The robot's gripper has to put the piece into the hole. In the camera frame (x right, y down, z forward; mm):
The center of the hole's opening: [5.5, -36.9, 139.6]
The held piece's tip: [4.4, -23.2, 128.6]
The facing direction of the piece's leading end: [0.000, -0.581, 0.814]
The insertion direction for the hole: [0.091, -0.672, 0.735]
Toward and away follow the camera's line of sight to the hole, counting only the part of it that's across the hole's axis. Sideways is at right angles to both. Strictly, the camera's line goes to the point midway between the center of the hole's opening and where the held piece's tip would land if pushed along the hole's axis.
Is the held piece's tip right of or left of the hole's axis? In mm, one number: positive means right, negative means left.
0.7
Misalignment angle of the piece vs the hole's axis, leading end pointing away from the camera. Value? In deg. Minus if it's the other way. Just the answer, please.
7
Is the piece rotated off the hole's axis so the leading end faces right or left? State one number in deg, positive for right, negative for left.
-5
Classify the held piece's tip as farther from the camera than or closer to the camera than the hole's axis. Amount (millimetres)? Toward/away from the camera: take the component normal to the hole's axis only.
2.7 mm farther
